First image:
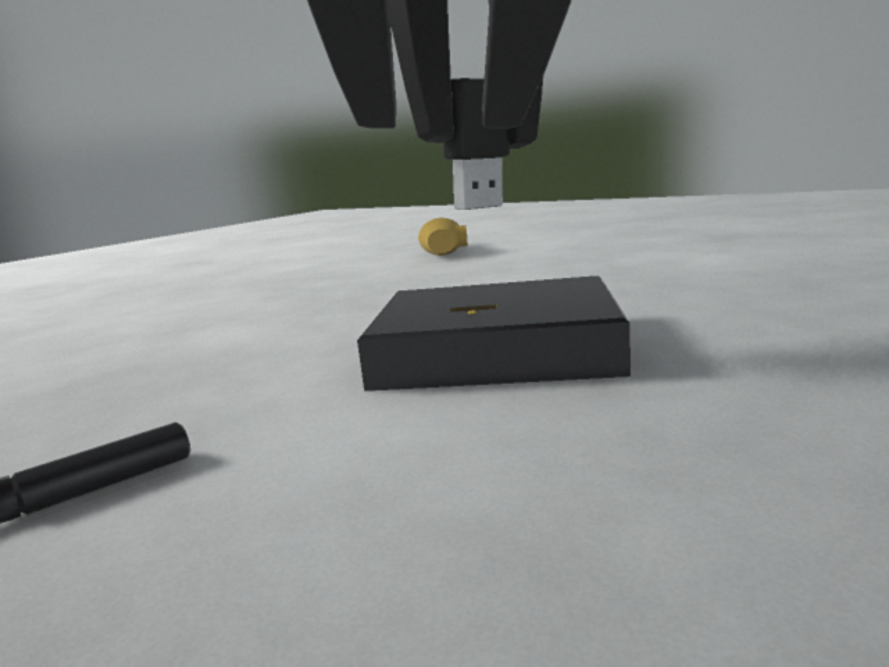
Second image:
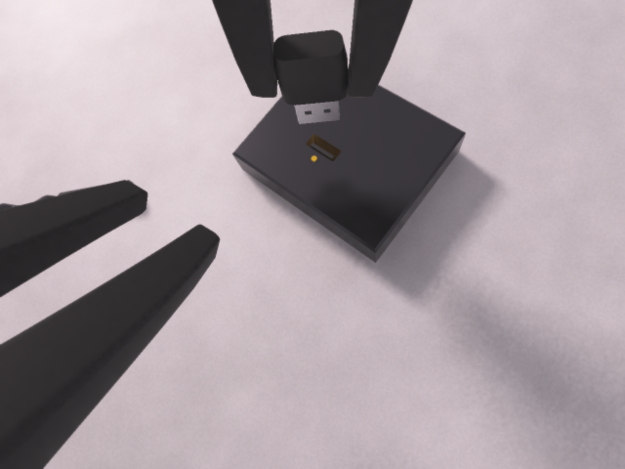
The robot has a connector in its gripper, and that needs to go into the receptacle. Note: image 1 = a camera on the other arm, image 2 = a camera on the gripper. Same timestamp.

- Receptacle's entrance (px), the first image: [473, 308]
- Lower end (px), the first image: [478, 207]
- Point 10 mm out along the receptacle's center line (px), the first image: [469, 271]
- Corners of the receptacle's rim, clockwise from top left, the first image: [450, 307], [497, 304], [496, 308], [448, 312]
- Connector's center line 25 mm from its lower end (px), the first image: [475, 101]
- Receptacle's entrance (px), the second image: [323, 147]
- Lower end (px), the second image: [318, 115]
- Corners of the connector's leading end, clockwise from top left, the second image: [298, 110], [338, 106], [340, 120], [298, 124]
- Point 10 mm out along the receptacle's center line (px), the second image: [319, 132]
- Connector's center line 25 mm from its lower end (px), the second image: [310, 59]
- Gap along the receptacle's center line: 2.6 cm
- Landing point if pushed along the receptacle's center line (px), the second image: [328, 157]
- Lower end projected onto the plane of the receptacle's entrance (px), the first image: [487, 309]
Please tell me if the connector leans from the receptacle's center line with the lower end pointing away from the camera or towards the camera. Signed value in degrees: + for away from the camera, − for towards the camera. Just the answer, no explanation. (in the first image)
0
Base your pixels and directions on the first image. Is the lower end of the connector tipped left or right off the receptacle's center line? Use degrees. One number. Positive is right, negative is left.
-3
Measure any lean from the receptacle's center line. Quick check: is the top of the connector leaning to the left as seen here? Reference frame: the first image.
No.
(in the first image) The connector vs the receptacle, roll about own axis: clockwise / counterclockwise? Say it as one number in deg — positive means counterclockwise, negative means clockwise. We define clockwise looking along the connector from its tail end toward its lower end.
41
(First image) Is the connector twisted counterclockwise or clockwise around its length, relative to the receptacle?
Counterclockwise
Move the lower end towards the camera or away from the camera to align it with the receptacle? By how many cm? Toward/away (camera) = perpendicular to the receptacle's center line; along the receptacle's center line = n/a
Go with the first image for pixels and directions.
Away, 0.2 cm
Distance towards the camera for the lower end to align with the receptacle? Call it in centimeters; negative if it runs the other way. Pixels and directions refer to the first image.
-0.2
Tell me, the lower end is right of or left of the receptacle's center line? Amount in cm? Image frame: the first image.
Right, 0.4 cm
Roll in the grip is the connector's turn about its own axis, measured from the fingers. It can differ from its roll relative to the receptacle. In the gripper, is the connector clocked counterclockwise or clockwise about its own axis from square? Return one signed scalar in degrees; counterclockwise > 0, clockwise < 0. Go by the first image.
3
